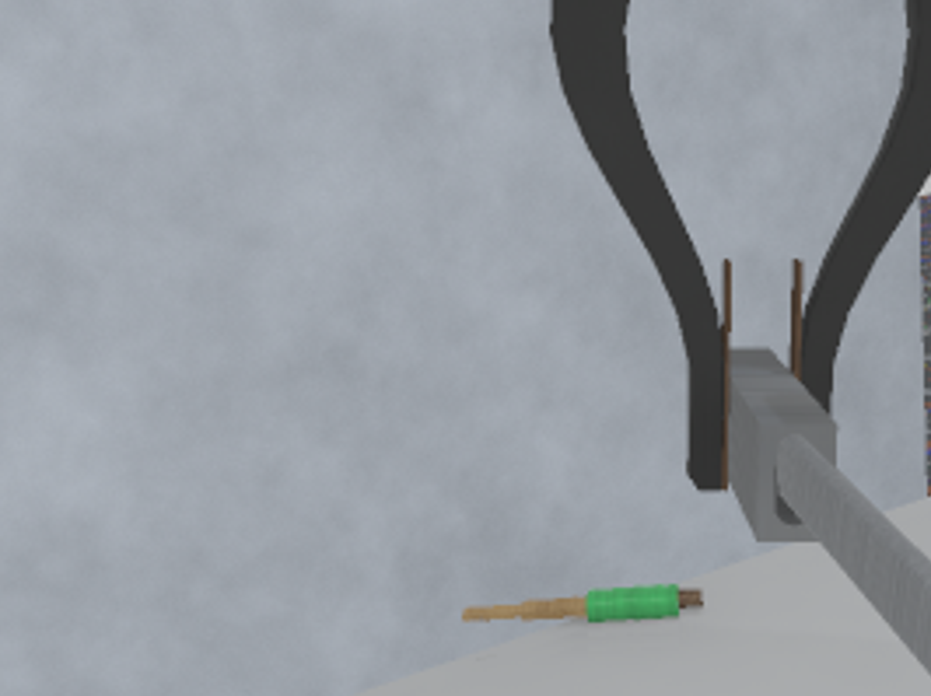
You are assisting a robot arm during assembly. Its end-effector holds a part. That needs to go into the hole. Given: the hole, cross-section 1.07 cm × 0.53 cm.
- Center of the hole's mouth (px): [796, 483]
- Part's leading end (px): [784, 458]
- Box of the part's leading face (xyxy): [776, 438, 792, 477]
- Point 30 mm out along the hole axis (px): [843, 555]
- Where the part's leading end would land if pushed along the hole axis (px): [784, 457]
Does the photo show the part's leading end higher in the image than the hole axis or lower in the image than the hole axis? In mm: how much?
3.3 mm higher
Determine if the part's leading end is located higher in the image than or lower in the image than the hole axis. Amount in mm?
3.3 mm higher
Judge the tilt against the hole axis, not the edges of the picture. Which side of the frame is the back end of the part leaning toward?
Right
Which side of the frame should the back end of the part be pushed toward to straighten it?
Left
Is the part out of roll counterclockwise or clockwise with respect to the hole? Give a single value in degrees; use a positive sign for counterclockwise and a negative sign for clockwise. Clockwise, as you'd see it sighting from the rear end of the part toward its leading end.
-3
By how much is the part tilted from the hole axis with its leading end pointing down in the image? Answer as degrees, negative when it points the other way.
-2
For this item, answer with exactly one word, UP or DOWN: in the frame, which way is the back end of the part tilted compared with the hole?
DOWN
